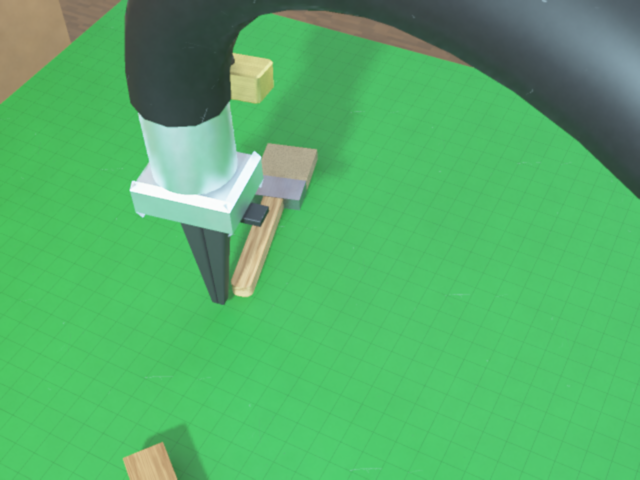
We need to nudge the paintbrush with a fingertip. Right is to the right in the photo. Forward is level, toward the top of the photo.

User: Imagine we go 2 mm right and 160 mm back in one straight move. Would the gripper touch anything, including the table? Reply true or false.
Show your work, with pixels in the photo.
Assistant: Path of the gripper's tip: (220, 300) to (206, 478)
Height above the table: 9 mm to 9 mm
Nothing is in the way.
Answer: false
